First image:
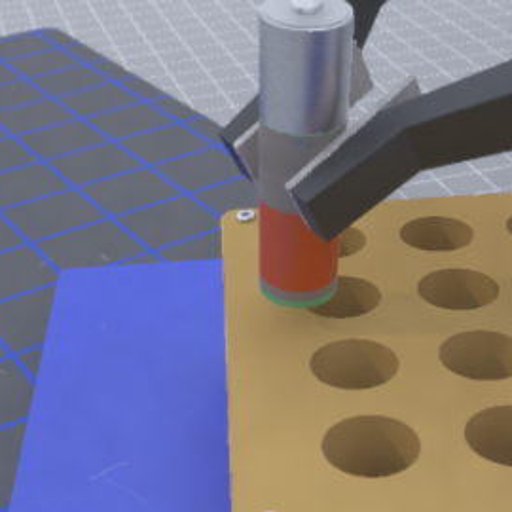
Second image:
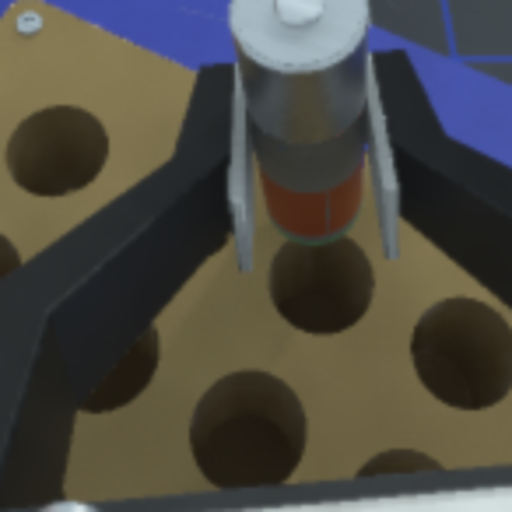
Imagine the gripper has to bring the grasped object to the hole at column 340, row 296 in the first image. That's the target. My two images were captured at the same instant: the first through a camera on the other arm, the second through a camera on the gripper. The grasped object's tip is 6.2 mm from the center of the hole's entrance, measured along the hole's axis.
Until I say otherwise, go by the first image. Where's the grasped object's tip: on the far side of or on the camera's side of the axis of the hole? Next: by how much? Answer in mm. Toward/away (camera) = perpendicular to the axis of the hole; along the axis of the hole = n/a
6.5 mm to the camera's side

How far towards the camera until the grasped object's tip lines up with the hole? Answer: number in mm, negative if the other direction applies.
-6.5

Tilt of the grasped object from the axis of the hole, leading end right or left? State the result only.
left

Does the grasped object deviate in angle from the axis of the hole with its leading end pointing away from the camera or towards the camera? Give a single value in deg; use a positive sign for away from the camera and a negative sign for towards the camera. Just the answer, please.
5

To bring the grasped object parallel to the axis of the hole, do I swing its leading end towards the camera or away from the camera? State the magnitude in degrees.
5° towards

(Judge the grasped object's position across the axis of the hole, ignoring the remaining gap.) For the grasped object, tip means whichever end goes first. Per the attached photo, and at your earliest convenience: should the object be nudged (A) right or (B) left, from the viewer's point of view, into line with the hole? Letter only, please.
A

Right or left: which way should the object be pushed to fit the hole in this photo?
It should be pushed to the right.
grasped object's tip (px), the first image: (297, 286)
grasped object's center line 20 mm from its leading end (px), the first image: (300, 189)
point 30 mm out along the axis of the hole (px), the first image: (339, 146)
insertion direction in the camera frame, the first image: [0.04, 0.77, 0.64]
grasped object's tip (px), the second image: (313, 198)
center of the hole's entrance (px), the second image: (321, 280)
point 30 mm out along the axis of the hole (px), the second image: (341, 201)
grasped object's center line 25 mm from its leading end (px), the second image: (307, 121)
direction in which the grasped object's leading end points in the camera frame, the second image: [0.02, 0.54, 0.84]
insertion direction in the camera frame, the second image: [-0.08, 0.55, 0.83]
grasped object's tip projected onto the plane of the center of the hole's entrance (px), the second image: (311, 214)
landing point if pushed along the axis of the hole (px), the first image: (298, 315)

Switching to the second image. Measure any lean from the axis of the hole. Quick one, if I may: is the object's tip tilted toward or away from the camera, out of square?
Away

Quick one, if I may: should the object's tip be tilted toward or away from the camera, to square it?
Toward
